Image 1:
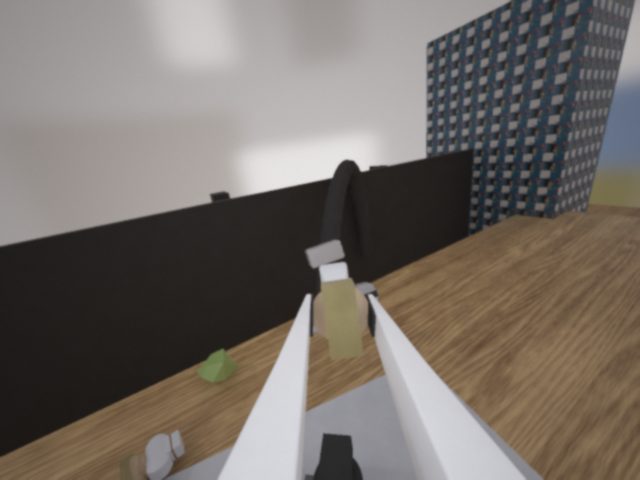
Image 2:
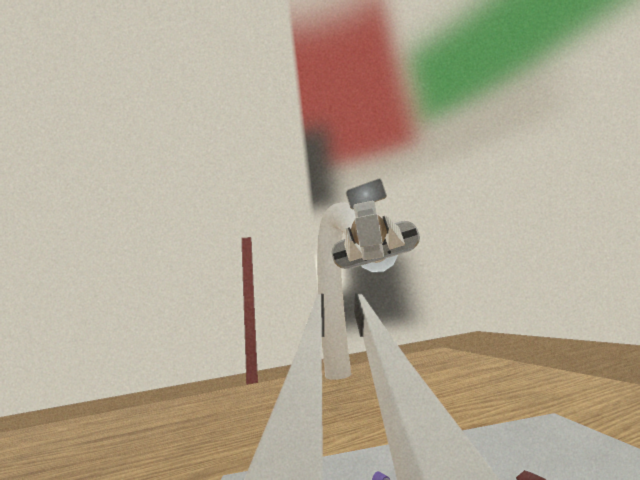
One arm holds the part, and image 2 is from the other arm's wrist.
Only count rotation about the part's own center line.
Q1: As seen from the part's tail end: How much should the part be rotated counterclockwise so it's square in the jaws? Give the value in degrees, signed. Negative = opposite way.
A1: -8
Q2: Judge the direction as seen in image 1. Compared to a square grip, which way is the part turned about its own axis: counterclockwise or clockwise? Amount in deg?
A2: 8° counterclockwise
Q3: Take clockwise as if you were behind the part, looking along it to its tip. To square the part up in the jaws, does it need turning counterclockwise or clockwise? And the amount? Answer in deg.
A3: 8° clockwise
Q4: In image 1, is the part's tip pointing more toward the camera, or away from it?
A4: Away
